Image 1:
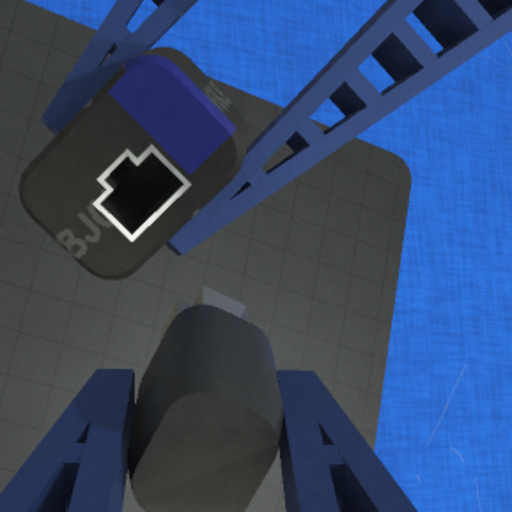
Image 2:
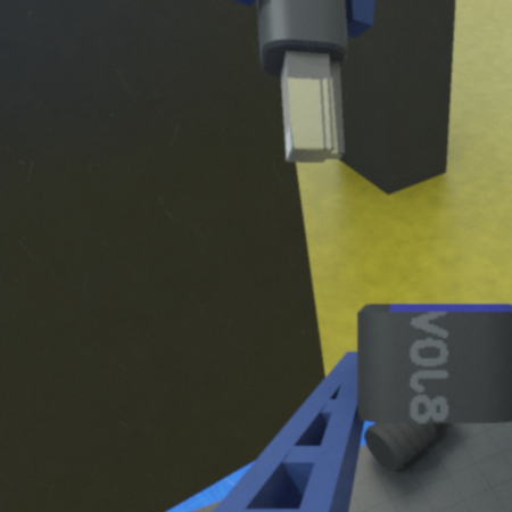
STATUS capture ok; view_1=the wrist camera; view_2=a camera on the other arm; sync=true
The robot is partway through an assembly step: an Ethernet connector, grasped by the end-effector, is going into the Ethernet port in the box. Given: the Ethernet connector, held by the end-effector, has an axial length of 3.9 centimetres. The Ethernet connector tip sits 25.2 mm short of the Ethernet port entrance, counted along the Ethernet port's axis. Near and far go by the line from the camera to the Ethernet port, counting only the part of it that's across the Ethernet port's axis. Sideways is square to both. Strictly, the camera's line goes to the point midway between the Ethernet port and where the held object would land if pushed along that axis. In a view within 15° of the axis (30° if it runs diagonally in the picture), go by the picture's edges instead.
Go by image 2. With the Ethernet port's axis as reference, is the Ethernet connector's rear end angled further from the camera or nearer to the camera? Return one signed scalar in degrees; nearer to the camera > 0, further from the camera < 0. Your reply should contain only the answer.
+5

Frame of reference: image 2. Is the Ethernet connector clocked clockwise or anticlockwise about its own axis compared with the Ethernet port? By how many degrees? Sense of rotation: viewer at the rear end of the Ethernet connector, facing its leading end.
anticlockwise, 19°

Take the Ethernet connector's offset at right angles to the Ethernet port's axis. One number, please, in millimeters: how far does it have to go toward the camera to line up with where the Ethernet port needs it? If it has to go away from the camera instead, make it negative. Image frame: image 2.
+3 mm

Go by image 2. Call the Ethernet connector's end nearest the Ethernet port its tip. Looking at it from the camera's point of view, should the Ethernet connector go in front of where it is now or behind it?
front

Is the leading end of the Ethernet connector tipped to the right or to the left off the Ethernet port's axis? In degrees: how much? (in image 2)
right, 3°

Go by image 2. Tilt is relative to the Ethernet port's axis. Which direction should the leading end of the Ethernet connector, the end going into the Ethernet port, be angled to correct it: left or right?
left

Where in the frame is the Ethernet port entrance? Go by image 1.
(141, 194)

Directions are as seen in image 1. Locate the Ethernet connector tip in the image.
(205, 330)

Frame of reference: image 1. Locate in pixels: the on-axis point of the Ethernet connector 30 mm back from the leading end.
(204, 424)

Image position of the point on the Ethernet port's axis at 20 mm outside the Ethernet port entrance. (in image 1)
(118, 226)

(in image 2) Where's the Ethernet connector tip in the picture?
(309, 156)

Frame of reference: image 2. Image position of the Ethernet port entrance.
(417, 306)

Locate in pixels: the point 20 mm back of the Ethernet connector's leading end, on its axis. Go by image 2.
(301, 32)

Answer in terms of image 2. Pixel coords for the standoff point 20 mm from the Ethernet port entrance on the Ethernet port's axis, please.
(417, 186)

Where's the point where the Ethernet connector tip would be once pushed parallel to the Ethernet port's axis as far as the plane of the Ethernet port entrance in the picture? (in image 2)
(309, 306)

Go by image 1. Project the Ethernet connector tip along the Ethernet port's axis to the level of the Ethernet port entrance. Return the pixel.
(220, 274)
